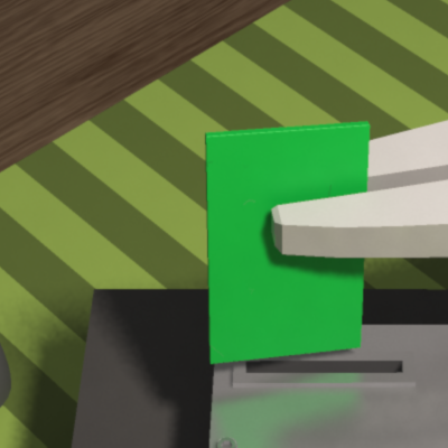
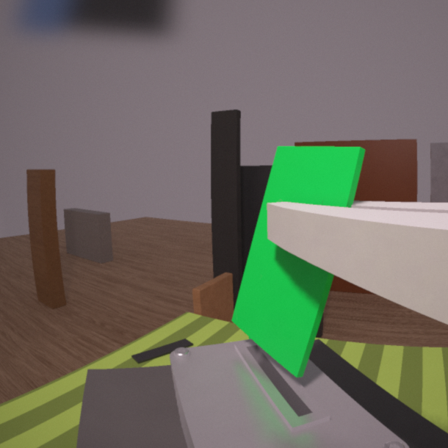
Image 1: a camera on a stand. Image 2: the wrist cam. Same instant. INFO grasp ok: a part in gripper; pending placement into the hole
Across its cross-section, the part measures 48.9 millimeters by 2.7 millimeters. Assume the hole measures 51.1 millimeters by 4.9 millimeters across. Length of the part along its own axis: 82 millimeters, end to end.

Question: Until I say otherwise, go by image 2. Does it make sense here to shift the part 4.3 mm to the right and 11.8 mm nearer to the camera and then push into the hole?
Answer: No. Swing the part's upper end 15 deg to the left and 5 deg nearer to the camera, pivoting on its bottom. Roll it 11 deg clockwise, as seen from its upper end. Then make that move, and slide it straight in.
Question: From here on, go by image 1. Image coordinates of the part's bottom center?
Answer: (285, 353)
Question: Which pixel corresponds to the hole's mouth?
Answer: (324, 366)
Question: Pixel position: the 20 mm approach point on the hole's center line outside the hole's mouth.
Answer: (325, 328)
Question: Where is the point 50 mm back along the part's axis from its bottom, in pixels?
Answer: (287, 220)
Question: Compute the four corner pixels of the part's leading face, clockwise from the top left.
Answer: (209, 359), (358, 343), (360, 347), (210, 364)
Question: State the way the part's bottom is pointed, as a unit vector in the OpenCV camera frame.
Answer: [-0.05, 0.87, 0.49]
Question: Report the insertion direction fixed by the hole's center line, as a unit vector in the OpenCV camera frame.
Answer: [-0.06, 0.70, 0.71]
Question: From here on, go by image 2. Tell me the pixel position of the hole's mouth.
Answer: (274, 375)
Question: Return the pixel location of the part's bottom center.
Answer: (262, 346)
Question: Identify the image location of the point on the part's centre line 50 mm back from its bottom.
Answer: (294, 227)
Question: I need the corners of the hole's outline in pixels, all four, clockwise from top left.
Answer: (246, 346), (256, 345), (312, 412), (298, 416)
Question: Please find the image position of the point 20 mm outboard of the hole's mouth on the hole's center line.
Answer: (273, 330)
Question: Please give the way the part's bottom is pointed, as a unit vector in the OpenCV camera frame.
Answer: [-0.25, 0.96, -0.11]
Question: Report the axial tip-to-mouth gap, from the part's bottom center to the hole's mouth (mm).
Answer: 6.7 mm
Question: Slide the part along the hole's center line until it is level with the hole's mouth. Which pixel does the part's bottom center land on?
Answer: (262, 360)
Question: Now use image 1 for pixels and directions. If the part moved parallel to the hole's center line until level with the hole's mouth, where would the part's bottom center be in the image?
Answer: (286, 366)
